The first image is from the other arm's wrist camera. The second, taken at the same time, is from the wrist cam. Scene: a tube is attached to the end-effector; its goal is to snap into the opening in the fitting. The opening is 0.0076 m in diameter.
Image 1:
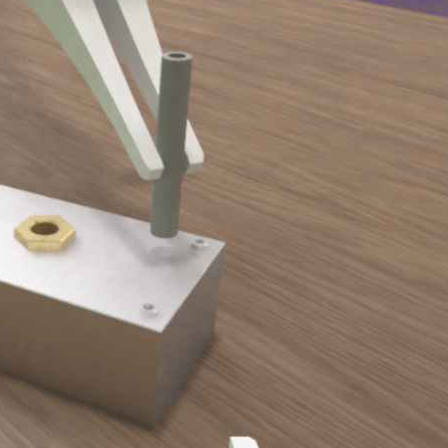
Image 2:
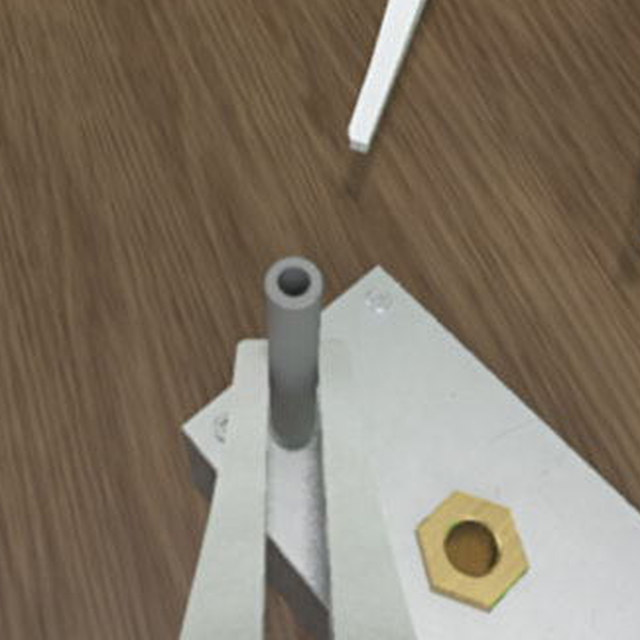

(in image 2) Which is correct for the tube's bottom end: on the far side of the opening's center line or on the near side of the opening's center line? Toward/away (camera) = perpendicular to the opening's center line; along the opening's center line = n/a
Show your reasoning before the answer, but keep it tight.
Image 2: tip at (293, 418), opening at (472, 546)
Image 1: tip at (163, 231), opening at (44, 227)
Let g be the gap along the axis, d the offset away from image 2's camera, and s the offset to the right in image 2
s ≈ -29.9 mm
In image 2 it looks 1.5 mm out along the axis: 0.29 g + 0.91 d + 0.29 s = 1.5
In image 1 it looks -1.3 mm out along the axis: 0.87 g - 0.49 d - 0.03 s = -1.3
Solving: g = 3.2 mm, d = 10.2 mm
So: far side
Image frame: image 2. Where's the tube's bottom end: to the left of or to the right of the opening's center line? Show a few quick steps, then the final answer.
Tip at (293, 418), opening at (472, 546)
Gap along the axis ≈ 3.1 mm
Pushed straight in, it lands at (293, 425)
Its miss has a component of 200.0 px left
Scale that way ≈ 6.68 px/mm
Offset = 200.0 / 6.68 = 29.9 mm
So: left
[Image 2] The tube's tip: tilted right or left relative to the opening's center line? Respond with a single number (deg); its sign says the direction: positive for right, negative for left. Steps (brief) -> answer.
Tip at (293, 418)
30 mm back along its center line: (293, 336)
If it were straight, that would be at (293, 334)
The difference has a component of 1.1 px right
At about 7.48 px/mm, that's 1.1 / 7.48 = 0.1 mm
Its upper end leans asin(0.1 / 30) = 0° that way
So: 0
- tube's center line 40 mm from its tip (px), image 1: (175, 79)
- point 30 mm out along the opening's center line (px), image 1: (43, 121)
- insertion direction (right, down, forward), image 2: [0.03, 0.64, 0.77]
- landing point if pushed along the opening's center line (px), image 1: (162, 242)
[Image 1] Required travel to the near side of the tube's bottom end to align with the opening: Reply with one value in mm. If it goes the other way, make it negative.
-5.6
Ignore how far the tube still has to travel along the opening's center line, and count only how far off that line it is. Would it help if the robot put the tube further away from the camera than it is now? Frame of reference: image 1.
Yes
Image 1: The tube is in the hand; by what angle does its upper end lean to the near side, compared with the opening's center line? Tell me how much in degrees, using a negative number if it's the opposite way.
0
